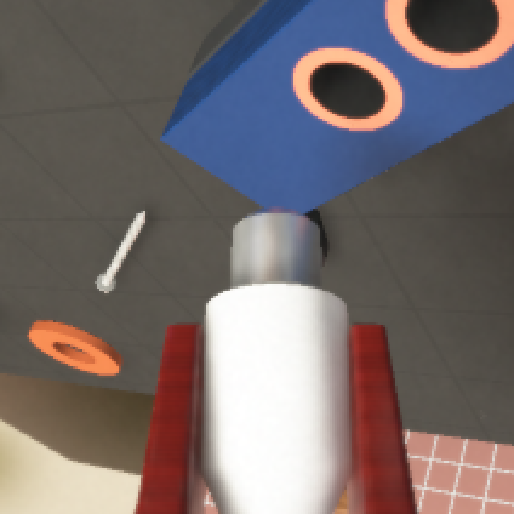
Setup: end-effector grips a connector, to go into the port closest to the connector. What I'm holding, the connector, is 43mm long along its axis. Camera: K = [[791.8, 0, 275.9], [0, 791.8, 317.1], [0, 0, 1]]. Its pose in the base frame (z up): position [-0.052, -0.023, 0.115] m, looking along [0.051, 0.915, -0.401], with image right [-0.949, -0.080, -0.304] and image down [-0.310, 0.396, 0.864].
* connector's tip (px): (276, 222)
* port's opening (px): (347, 91)
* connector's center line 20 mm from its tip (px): (276, 352)
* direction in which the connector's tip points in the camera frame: [0.00, -0.93, 0.35]
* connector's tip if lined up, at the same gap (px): (296, 232)
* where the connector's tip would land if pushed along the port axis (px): (329, 80)

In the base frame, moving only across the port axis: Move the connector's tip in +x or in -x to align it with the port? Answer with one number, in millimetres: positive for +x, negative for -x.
-3.2

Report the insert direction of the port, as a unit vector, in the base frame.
[0.00, 0.00, -1.00]

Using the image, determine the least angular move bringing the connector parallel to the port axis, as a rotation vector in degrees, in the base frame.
[3, 18, 0]

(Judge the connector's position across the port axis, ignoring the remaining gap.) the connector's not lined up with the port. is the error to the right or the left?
to the left

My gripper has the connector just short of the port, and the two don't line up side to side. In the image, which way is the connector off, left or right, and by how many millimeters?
Left, 3.3 mm

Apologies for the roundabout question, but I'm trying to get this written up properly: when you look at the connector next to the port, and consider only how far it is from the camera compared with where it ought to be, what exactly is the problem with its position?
It's too close to the camera

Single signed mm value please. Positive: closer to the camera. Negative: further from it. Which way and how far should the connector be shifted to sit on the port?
-0.9

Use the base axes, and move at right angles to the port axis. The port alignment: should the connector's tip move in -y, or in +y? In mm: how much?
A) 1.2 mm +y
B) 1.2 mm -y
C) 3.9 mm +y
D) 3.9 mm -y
A

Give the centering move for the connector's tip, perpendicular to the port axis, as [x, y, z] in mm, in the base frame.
[-3.2, 1.2, 0.0]
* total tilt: 18°
